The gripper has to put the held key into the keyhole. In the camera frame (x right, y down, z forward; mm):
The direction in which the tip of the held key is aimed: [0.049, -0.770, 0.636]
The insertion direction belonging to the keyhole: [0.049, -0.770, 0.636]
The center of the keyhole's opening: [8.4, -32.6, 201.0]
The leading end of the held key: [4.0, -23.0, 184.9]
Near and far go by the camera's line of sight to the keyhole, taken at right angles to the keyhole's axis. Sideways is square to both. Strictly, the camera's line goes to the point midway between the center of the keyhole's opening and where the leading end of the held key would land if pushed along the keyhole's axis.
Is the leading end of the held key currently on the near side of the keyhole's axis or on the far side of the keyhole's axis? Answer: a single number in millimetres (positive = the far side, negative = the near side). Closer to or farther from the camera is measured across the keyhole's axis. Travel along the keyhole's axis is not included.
-6.3

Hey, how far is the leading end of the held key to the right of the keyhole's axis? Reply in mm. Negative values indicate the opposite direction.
-3.5

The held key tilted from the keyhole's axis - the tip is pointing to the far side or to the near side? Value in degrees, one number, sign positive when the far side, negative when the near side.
0.0
